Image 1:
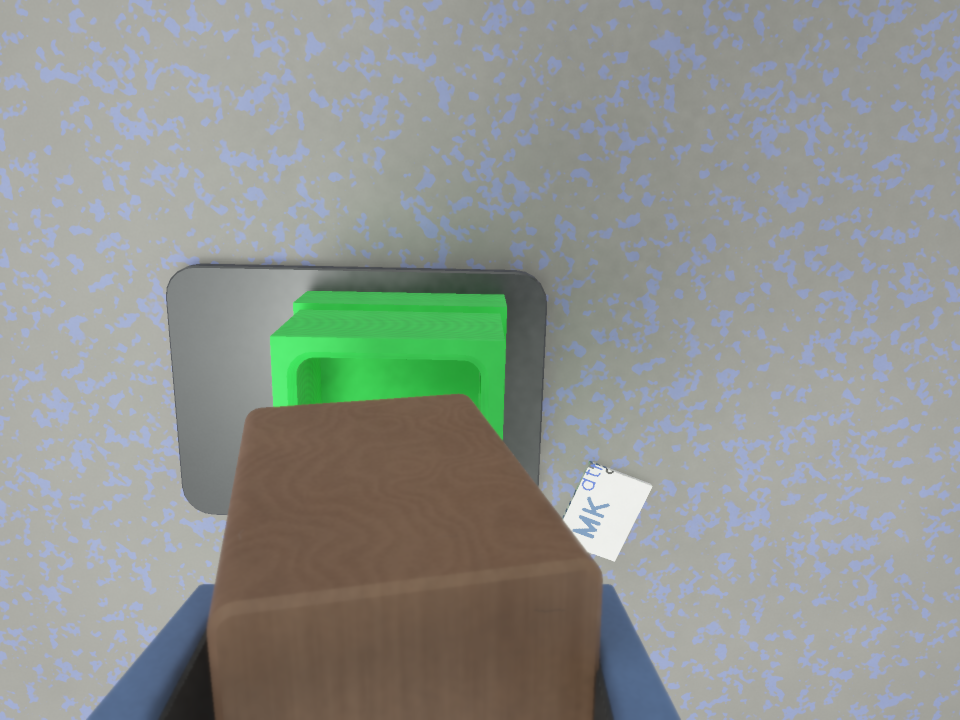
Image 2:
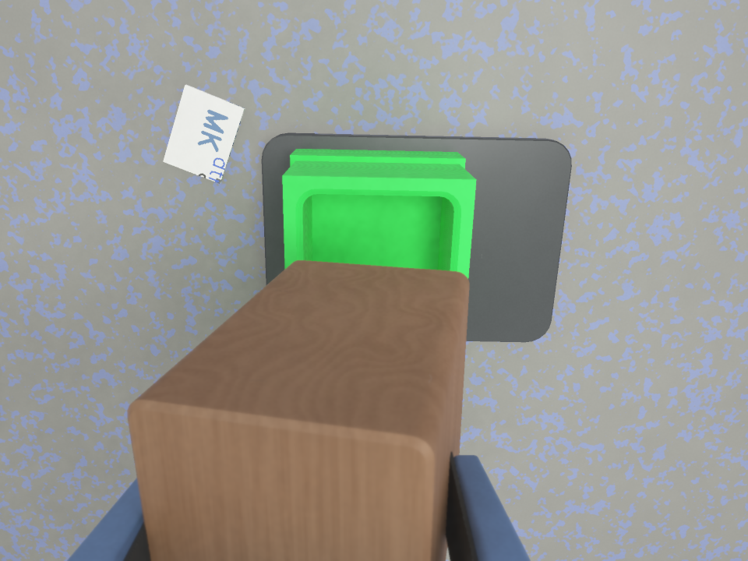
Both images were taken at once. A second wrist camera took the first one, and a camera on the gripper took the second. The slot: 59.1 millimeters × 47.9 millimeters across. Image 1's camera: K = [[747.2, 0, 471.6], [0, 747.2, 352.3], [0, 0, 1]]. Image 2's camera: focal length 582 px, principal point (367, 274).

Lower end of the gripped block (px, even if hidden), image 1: (367, 528)
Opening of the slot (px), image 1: (388, 468)
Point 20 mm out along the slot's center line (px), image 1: (379, 502)
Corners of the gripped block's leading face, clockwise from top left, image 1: (249, 411), (468, 396), (468, 629), (268, 658)
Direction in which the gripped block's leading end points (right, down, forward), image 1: [-0.23, -0.24, 0.94]
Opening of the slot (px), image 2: (376, 286)
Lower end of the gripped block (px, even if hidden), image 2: (376, 367)
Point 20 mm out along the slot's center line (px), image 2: (377, 309)
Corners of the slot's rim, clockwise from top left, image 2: (301, 194), (456, 198), (444, 368), (304, 366)
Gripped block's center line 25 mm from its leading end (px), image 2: (352, 421)
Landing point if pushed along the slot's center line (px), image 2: (374, 303)
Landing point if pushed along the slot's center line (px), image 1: (390, 446)

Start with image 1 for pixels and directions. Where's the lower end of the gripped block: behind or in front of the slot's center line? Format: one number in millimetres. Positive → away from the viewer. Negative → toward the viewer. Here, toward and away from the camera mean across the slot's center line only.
-6.1

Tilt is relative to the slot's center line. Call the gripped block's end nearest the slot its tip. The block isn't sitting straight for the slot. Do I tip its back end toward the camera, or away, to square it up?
Away

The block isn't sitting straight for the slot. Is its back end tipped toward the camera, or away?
Toward

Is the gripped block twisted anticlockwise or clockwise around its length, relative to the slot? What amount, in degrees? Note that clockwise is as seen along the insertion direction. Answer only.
1° anticlockwise

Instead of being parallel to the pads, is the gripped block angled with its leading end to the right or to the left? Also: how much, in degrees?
13° left

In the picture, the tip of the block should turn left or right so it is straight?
right

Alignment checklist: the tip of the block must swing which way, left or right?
right
